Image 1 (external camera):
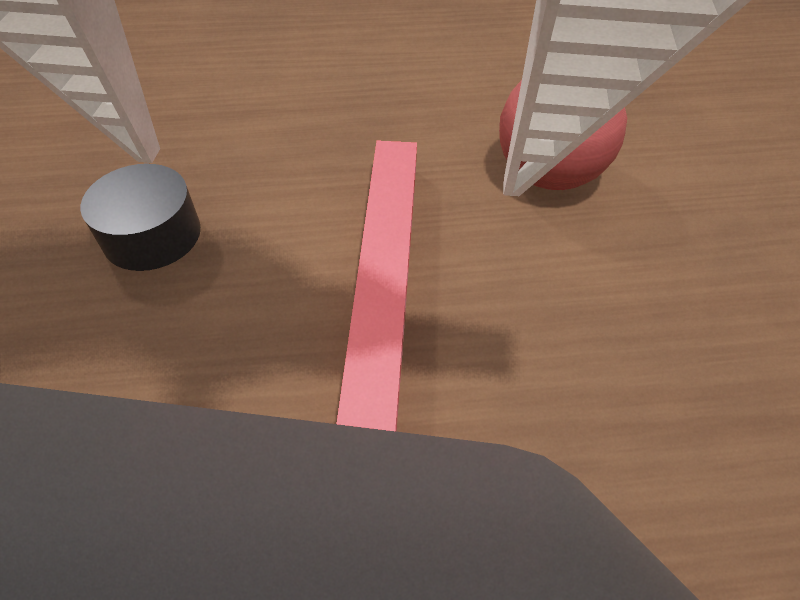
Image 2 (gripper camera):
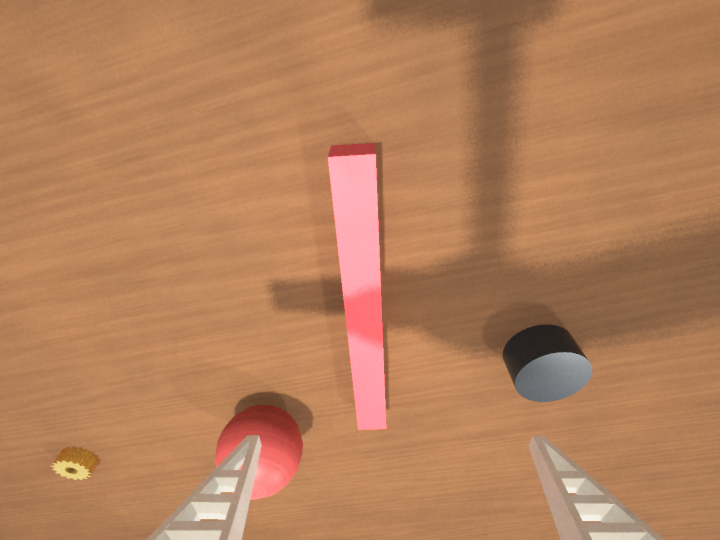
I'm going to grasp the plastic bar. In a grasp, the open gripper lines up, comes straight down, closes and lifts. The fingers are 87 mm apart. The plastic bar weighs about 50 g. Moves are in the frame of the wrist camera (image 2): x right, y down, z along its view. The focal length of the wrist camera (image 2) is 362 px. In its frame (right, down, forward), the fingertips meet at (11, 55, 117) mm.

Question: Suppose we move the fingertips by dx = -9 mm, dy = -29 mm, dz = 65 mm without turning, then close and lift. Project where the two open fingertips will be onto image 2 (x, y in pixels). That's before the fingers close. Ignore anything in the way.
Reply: (277, 321) and (451, 321)

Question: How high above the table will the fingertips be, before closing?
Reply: 20 mm

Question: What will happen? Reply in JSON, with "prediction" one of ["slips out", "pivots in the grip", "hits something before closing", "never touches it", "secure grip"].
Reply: {"prediction": "never touches it"}

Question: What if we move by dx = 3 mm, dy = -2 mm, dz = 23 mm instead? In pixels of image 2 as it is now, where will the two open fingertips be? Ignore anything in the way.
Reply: (285, 406) and (511, 406)

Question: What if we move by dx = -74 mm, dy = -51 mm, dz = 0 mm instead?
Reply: (32, 282) and (301, 282)

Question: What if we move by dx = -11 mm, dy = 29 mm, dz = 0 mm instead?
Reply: (225, 530) and (495, 531)
